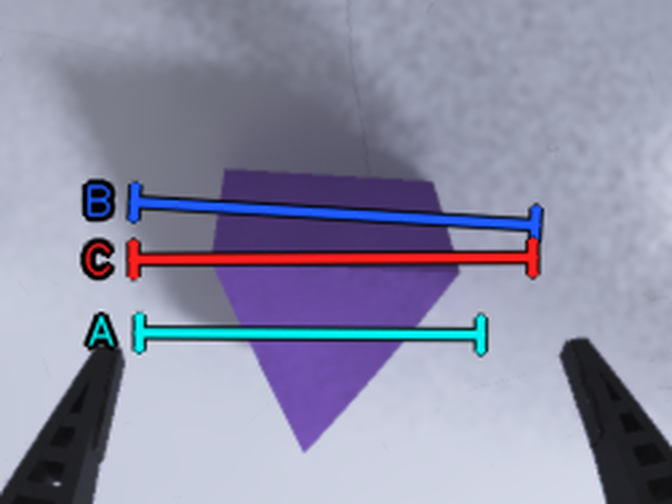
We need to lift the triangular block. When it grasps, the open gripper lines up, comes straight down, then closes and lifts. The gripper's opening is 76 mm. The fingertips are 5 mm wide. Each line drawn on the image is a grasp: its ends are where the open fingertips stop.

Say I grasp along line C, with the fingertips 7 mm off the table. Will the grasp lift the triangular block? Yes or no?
Yes
